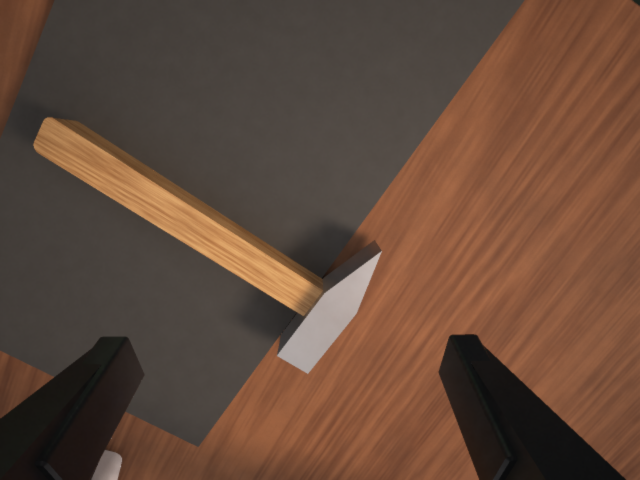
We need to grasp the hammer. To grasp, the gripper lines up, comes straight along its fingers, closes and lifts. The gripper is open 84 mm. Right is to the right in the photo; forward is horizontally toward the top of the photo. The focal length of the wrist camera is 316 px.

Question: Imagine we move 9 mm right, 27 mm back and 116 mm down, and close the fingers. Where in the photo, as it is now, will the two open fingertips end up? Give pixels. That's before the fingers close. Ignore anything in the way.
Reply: (255, 280) and (384, 280)

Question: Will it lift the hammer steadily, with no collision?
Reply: No
